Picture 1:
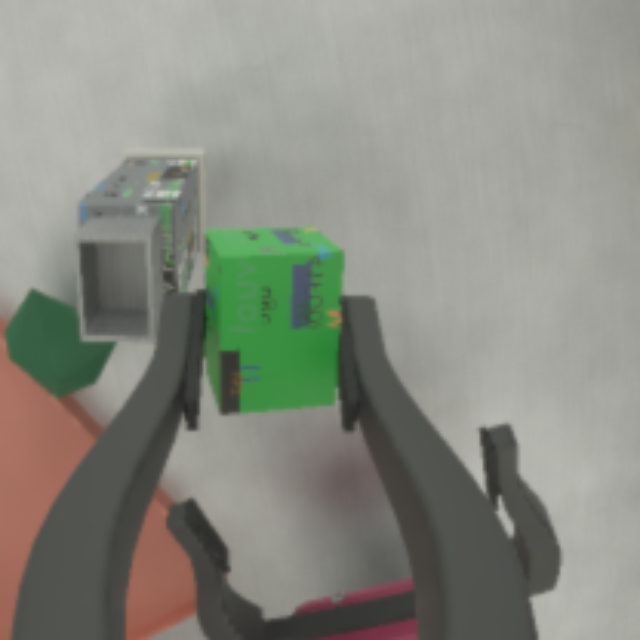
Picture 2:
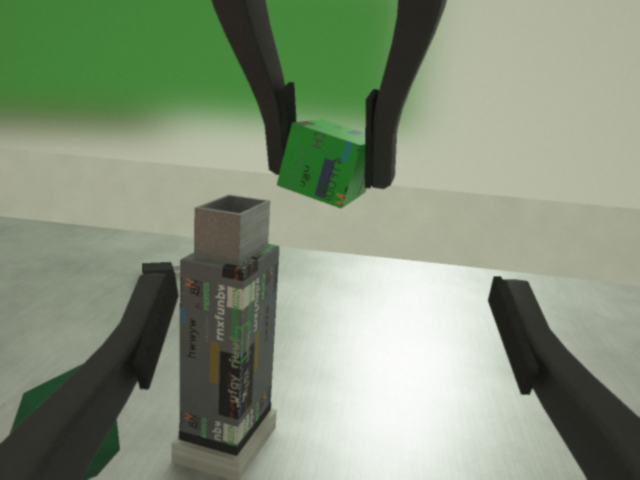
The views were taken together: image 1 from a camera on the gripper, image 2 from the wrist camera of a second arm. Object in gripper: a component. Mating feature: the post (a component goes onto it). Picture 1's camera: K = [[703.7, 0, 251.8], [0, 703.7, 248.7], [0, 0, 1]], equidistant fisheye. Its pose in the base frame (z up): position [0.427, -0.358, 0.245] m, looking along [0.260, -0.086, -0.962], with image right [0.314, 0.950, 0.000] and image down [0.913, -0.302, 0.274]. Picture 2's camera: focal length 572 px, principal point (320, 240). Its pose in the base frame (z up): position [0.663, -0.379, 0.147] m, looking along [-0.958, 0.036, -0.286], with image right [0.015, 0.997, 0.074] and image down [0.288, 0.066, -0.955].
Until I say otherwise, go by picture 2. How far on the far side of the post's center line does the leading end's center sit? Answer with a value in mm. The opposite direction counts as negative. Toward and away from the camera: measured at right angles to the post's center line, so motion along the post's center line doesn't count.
-10.2
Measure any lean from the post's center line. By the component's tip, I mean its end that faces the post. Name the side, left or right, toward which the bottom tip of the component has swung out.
left
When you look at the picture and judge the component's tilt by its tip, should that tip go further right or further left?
The tip should go further right.
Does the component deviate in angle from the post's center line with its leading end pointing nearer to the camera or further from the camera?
Further
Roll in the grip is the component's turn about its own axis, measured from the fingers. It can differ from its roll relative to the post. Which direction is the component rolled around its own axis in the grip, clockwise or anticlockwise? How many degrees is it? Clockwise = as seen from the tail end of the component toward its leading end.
0°
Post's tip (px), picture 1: (114, 290)
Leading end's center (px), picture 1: (258, 299)
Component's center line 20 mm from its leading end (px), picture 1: (281, 335)
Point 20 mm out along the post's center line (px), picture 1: (95, 323)
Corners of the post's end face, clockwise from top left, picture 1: (73, 234), (150, 235), (154, 342), (81, 340)
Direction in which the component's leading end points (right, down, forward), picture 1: [-0.20, -0.26, 0.95]
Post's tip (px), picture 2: (234, 203)
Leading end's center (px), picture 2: (323, 189)
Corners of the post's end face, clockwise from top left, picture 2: (194, 207), (228, 194), (270, 200), (240, 214)
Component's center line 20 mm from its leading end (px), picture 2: (339, 131)
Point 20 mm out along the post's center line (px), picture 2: (235, 147)
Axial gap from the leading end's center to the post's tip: 9.1 mm
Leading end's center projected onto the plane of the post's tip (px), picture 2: (321, 216)
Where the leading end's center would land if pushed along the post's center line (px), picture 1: (257, 285)
